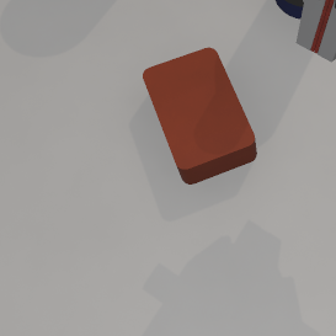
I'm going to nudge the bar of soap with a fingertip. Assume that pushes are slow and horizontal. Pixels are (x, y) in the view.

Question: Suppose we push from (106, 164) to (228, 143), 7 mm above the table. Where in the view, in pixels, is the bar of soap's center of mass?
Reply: (199, 114)

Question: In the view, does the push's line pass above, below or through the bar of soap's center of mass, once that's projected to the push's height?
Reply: Below it

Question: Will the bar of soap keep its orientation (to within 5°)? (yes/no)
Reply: no
